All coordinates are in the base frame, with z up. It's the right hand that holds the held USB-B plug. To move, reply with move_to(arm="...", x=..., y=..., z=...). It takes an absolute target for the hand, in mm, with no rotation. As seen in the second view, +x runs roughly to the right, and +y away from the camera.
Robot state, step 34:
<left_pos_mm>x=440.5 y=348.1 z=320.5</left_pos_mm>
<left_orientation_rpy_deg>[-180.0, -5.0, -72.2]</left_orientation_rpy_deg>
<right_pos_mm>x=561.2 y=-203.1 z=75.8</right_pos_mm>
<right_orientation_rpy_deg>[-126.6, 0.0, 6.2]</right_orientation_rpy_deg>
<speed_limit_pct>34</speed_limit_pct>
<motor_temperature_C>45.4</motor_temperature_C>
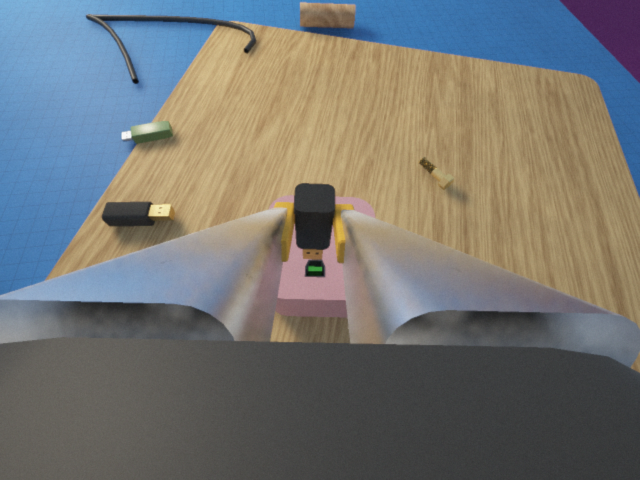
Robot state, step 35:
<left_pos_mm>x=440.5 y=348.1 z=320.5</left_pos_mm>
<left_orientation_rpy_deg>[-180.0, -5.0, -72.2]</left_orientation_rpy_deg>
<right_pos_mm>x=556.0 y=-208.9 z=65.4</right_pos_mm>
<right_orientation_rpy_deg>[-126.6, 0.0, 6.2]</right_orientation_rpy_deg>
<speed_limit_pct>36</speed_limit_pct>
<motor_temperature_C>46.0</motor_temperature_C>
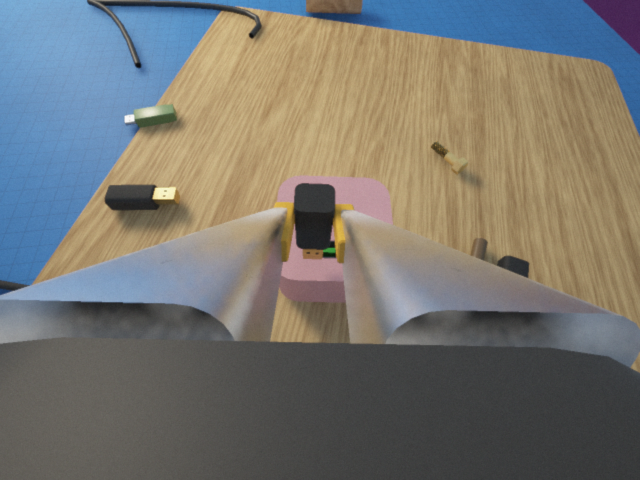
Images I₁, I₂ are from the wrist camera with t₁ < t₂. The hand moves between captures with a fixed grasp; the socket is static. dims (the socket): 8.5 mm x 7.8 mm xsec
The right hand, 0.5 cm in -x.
move_to(arm="right", x=551.0, y=-208.9, z=65.4)

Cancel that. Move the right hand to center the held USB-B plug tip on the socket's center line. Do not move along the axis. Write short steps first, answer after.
Now at x=556.0 y=-208.9 z=65.4
Move by x=6.6 y=5.9 z=0.0
x: 556.0 + 6.6 = 562.6
y: -208.9 + 5.9 = -203.0
z: 65.4 + 0.0 = 65.4
Answer: move_to(arm="right", x=562.6, y=-203.0, z=65.4)

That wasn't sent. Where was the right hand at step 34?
x=561.2 y=-203.1 z=75.8

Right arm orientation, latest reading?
[-126.6, 0.0, 6.2]
